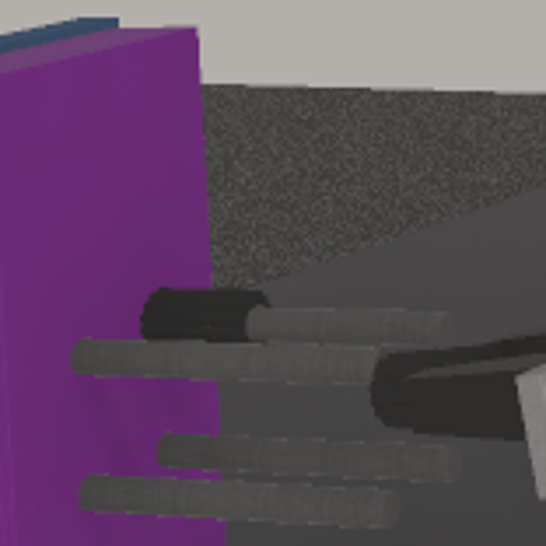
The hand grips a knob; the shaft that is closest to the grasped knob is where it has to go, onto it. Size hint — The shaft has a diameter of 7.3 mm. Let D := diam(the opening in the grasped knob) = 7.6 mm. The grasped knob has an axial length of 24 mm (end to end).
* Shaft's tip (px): (383, 366)
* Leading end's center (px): (395, 390)
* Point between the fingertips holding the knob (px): (461, 381)
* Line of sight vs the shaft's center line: 62 deg
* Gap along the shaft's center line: 2.2 mm
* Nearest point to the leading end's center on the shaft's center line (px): (393, 367)
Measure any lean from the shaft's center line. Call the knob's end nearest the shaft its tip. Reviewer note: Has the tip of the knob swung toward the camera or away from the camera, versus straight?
The tip has swung 16° away from the camera.
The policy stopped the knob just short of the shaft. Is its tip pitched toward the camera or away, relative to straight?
Its tip is pitched away from the camera.
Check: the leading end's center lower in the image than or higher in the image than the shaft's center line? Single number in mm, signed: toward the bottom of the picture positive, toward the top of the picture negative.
4.5
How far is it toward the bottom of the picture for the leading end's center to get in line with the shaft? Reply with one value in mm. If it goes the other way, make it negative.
-4.5
